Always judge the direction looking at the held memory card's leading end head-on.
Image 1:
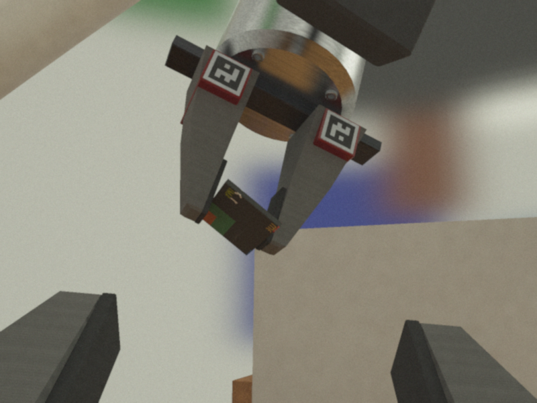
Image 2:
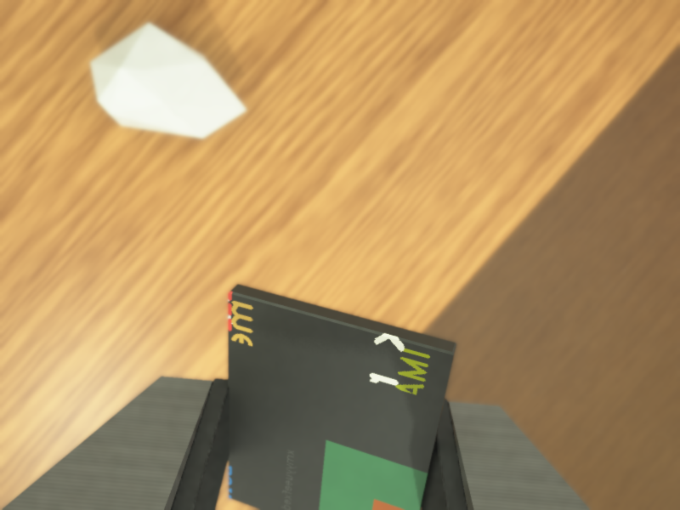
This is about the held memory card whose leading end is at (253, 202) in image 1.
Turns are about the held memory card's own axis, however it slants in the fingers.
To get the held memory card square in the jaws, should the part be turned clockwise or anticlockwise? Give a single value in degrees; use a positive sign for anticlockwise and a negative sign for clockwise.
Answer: 17
